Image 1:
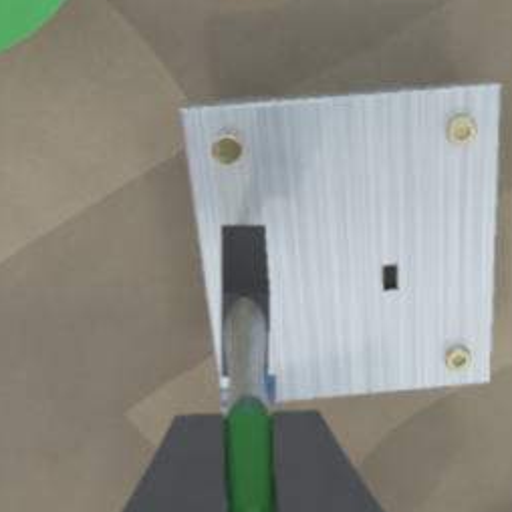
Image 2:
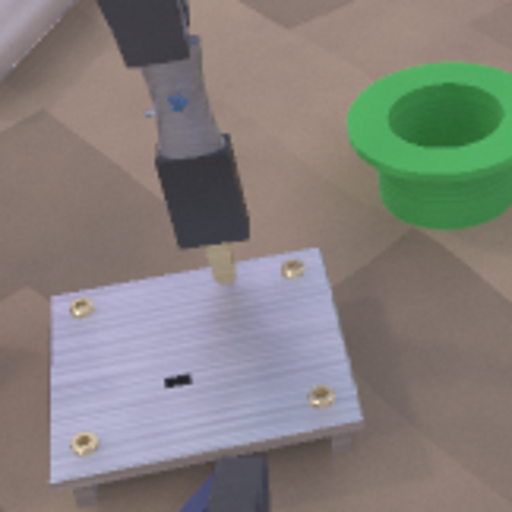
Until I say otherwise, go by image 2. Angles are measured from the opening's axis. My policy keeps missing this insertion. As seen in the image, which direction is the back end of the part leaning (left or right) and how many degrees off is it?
Left, 2 degrees
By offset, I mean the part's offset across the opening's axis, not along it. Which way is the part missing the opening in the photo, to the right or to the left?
It's missing it to the right.
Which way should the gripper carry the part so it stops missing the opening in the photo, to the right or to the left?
It should carry it to the left.
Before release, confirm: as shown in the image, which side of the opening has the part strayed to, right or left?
Right
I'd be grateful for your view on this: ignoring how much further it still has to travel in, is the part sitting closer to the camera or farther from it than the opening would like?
farther
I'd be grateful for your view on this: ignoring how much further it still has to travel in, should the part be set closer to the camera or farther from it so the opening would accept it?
closer
